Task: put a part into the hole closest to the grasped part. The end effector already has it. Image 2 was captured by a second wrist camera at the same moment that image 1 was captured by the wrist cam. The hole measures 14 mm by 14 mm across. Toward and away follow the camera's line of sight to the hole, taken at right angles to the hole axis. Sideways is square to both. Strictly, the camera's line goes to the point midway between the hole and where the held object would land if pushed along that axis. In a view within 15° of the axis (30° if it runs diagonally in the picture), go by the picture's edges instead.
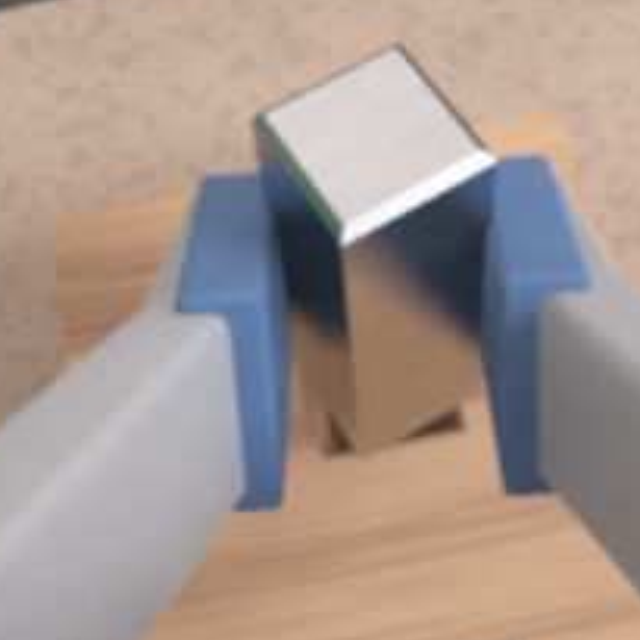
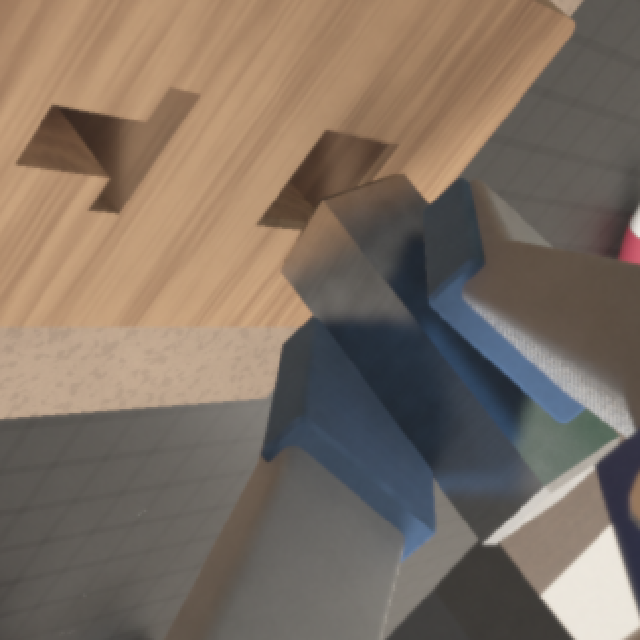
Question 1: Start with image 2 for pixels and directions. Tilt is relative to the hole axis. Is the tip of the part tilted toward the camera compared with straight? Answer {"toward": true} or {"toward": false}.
{"toward": true}
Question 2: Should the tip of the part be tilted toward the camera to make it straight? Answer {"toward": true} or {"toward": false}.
{"toward": false}
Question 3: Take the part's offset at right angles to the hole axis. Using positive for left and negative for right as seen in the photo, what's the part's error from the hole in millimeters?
+1.8 mm
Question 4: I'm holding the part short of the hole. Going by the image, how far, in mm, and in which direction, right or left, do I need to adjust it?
1.8 mm, right
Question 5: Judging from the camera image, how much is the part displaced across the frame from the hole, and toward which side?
1.8 mm toward the left
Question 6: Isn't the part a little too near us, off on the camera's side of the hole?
Yes
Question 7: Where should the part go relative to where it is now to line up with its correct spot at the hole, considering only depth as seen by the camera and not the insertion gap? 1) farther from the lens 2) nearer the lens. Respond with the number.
1
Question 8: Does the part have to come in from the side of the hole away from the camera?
No
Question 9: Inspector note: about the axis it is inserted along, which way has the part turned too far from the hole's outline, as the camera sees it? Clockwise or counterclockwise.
counterclockwise
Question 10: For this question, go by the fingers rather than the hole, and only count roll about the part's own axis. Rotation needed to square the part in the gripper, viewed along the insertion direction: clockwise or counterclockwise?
Clockwise
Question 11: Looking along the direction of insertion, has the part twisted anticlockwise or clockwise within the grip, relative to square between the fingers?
anticlockwise
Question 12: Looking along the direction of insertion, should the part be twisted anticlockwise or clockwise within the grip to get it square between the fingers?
clockwise
